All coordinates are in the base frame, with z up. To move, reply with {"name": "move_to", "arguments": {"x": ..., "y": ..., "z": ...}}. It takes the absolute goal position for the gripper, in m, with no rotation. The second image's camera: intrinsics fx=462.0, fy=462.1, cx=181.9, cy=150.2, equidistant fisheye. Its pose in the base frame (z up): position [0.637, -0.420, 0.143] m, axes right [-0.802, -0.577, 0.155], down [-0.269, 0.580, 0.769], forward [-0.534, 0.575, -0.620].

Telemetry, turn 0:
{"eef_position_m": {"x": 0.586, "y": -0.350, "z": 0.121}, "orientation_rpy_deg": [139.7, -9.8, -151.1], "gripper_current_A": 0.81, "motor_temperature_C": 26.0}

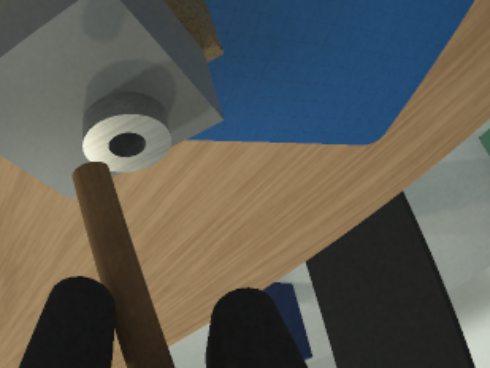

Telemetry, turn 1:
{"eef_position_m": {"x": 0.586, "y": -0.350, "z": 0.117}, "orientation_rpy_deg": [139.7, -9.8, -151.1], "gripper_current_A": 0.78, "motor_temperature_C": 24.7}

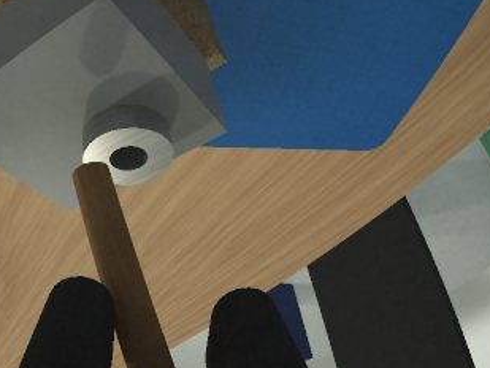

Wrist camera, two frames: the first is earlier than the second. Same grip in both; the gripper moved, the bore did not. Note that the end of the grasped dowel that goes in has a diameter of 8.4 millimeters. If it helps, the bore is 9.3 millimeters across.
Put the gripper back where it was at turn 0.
{"name": "move_to", "arguments": {"x": 0.586, "y": -0.350, "z": 0.121}}
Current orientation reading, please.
[139.7, -9.8, -151.1]
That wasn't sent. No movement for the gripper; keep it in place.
{"name": "move_to", "arguments": {"x": 0.586, "y": -0.350, "z": 0.117}}
